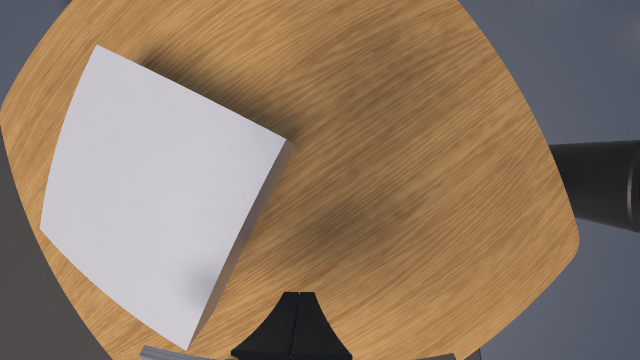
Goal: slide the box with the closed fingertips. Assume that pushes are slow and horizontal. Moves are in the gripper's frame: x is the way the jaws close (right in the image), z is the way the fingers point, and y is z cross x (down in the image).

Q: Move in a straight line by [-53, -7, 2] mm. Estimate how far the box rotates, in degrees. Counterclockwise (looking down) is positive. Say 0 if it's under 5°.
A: -10

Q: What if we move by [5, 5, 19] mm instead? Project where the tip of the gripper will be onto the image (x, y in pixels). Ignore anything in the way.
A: [312, 281]

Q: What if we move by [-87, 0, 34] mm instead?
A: [163, 251]

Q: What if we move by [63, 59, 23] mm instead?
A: [403, 338]

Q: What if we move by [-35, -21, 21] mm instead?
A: [230, 233]

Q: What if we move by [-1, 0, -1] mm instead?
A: [296, 298]

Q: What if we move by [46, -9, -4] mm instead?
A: [405, 282]

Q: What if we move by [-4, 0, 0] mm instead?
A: [290, 297]

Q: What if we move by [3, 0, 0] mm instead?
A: [306, 297]
